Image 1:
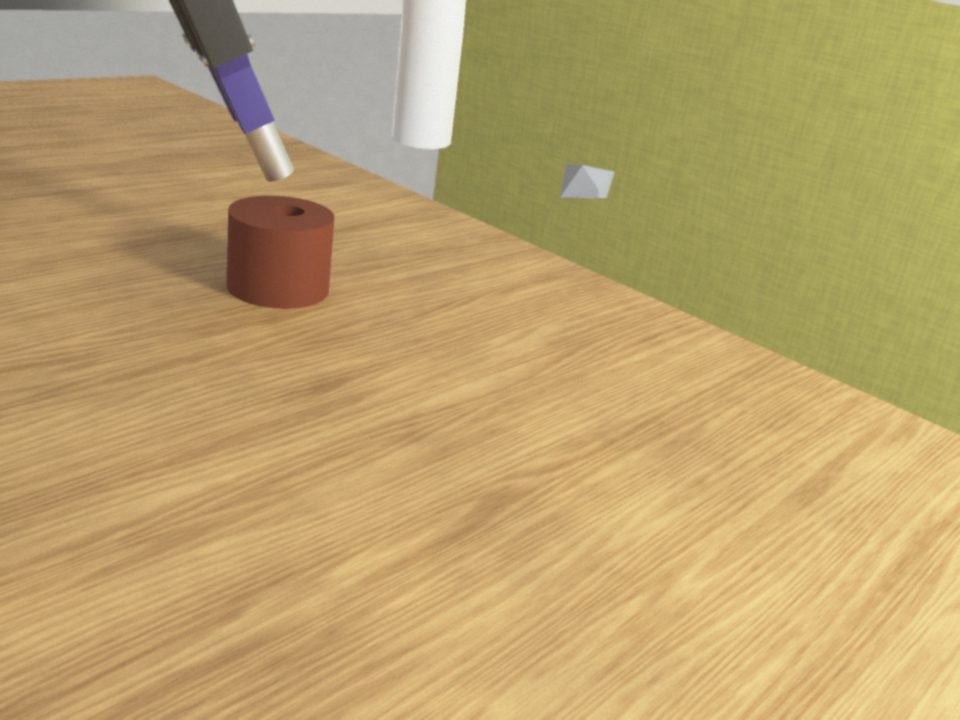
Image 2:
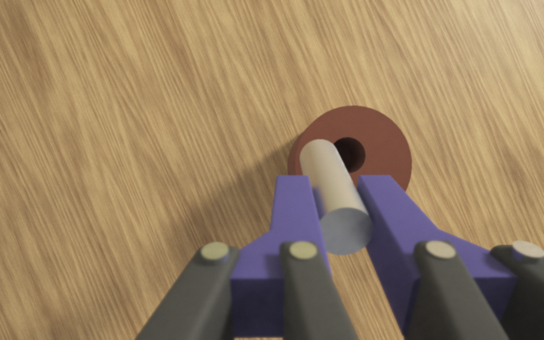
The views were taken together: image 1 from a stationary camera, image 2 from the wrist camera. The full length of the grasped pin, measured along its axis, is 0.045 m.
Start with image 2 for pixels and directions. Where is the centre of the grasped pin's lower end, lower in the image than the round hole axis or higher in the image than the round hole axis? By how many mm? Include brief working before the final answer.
Tip at [318, 157], round hole at [347, 155]
Gap along the axis ≈ 12.4 mm
Pushed straight in, it lands at [313, 159]
Its miss has a component of 4.0 px toward the bottom of the picture
Scale that way ≈ 2.55 px/mm
Offset = 4.0 / 2.55 = 1.6 mm
Final answer: lower, 1.6 mm
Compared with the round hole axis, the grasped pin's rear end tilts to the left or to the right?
left
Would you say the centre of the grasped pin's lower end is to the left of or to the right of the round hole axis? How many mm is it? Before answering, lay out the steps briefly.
Tip at [318, 157], round hole at [347, 155]
Gap along the axis ≈ 12.4 mm
Pushed straight in, it lands at [313, 159]
Its miss has a component of 34.4 px to the left
Scale that way ≈ 2.54 px/mm
Offset = 34.4 / 2.54 = 13.5 mm
Final answer: left, 13.5 mm
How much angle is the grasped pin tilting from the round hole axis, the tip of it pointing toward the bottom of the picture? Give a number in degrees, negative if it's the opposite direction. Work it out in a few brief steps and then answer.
Tip at [318, 157]
30 mm back along its center line: [333, 200]
If it were straight, that would be at [339, 150]
The difference has a component of 49.4 px toward the bottom of the picture
At about 3.72 px/mm, that's 49.4 / 3.72 = 13.3 mm
Its rear end leans asin(13.3 / 30) = 26° that way, so its tip points toward the top of the picture
Final answer: -26
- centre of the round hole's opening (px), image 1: [288, 210]
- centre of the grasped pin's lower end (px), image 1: [279, 174]
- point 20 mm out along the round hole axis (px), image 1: [290, 167]
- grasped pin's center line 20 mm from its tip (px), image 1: [261, 134]
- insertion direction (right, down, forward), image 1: [-0.14, 0.88, 0.45]
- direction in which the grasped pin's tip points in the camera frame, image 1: [0.29, 0.78, 0.56]
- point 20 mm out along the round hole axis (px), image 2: [363, 151]
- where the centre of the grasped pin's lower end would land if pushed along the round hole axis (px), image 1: [278, 200]
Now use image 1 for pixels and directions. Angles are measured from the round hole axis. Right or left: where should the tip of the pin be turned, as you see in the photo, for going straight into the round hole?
left
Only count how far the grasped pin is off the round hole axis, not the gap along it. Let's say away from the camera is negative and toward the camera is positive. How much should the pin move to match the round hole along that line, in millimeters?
+12.9 mm
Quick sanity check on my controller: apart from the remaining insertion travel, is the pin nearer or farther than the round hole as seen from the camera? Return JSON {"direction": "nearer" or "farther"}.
{"direction": "farther"}
